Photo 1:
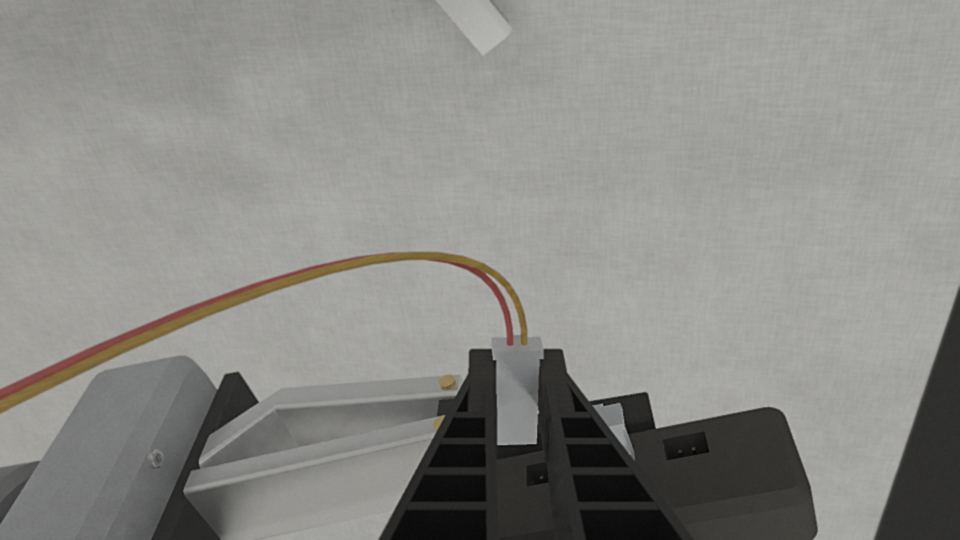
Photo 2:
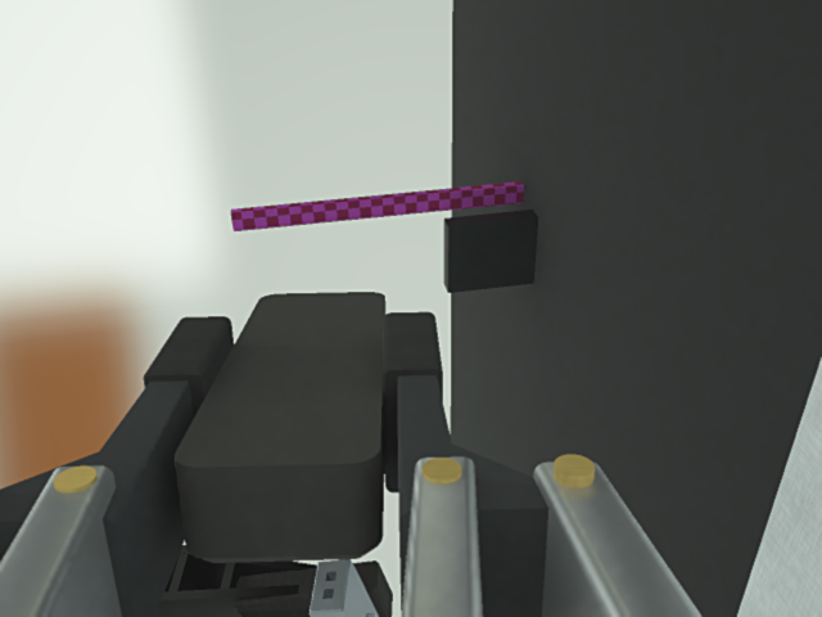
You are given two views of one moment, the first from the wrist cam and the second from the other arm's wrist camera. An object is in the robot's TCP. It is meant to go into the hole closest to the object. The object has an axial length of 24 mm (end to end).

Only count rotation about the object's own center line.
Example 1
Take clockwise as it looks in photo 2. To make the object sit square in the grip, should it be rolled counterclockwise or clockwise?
Counterclockwise
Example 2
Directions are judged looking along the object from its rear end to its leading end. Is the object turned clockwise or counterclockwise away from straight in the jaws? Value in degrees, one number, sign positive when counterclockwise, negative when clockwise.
2
